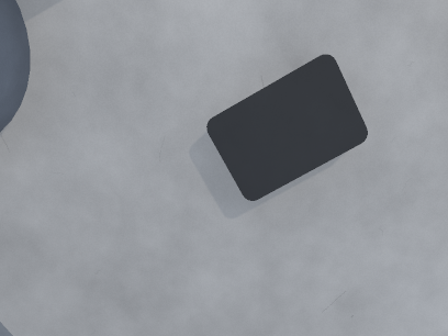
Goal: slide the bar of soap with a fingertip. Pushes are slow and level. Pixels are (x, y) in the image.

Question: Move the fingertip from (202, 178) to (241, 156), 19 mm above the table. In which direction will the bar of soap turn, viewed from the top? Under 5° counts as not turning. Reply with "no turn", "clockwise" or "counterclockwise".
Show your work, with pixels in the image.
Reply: In the image, it goes mostly right.
The center of mass is at (287, 131).
The push's line passes through the center of mass.
Pushing right, through the center of mass, slides it with almost no turn.
Answer: no turn
